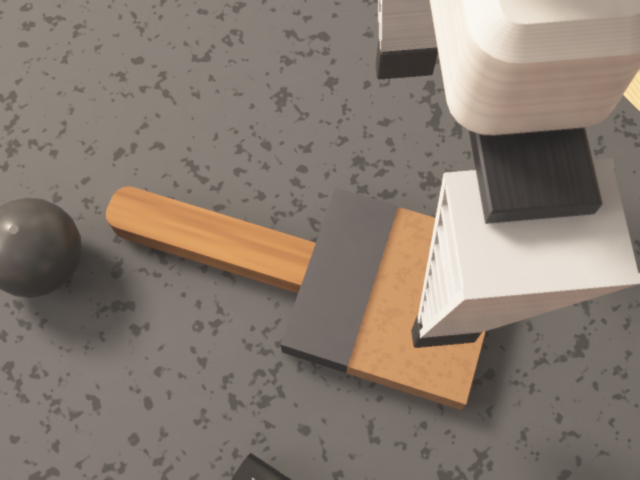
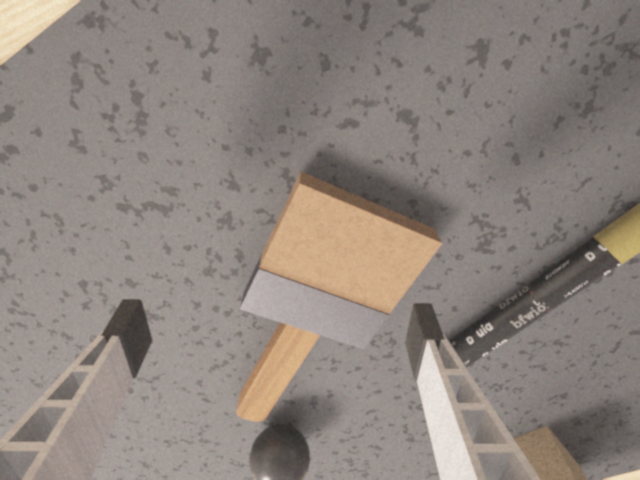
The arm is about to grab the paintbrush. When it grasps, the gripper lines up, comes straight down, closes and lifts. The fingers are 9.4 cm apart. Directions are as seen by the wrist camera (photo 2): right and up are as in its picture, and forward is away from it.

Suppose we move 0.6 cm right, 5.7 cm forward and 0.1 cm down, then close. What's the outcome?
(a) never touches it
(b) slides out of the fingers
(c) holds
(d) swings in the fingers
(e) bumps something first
c
